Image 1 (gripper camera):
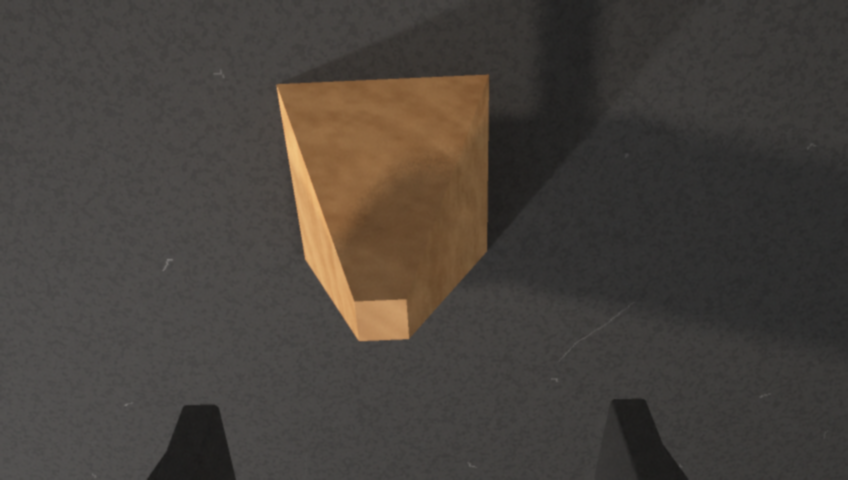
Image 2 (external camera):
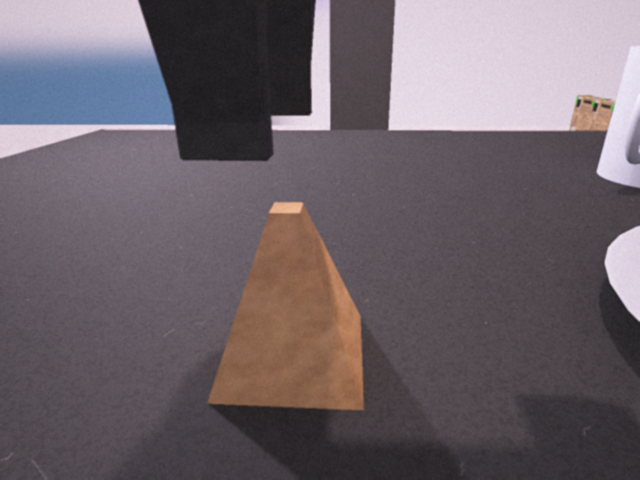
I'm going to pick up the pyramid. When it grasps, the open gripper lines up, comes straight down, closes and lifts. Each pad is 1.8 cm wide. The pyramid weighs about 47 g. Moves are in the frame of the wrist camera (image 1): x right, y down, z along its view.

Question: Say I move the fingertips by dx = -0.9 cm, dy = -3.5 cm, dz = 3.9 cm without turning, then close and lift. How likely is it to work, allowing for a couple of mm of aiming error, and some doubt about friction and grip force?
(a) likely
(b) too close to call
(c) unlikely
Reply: a

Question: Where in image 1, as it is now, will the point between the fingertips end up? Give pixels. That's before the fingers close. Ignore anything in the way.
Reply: [380, 241]

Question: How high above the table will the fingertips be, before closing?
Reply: 3.9 cm

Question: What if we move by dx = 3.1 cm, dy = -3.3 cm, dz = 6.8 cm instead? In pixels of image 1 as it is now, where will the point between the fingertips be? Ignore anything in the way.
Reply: [531, 247]

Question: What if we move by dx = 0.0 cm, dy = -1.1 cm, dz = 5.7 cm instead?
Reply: [418, 331]

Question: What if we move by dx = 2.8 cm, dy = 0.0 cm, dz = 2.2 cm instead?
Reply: [553, 409]

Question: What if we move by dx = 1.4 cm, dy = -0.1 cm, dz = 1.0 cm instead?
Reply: [494, 419]
